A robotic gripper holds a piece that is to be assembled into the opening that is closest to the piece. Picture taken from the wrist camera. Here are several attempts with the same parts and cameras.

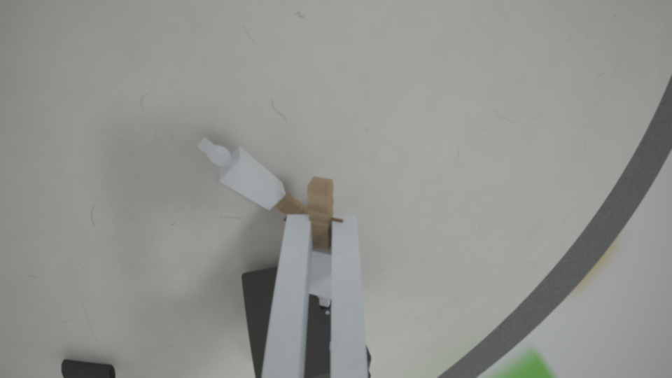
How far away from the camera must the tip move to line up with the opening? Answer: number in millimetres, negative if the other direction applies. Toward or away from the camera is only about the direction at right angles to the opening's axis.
1.1

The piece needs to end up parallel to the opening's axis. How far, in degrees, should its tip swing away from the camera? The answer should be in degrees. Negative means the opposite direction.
0.0

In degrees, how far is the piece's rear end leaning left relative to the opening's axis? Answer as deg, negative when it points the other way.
0.0

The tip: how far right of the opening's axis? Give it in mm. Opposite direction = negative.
-0.1
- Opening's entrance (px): [325, 306]

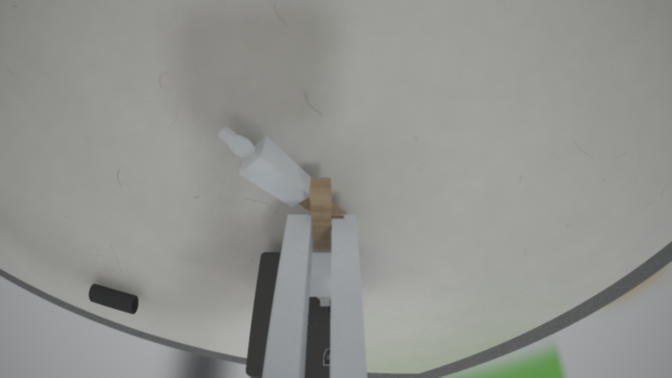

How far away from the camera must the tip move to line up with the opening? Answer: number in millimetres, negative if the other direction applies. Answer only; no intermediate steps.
-2.7

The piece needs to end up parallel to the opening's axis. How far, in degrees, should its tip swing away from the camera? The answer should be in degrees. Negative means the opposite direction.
11.3

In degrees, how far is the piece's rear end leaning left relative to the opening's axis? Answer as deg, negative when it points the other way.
0.3

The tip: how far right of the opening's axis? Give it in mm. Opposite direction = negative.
-4.3
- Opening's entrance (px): [333, 309]

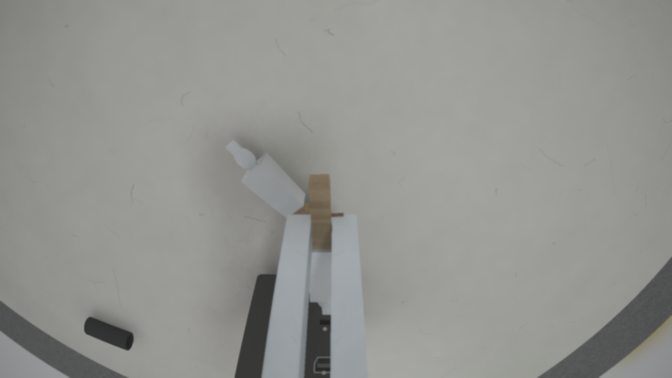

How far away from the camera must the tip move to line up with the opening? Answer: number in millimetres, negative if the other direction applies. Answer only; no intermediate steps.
0.1

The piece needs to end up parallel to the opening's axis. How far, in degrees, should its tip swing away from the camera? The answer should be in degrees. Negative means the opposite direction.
2.2

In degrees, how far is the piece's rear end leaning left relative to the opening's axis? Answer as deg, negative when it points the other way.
1.2

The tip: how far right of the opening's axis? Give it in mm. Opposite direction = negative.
1.3
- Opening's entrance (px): [325, 322]
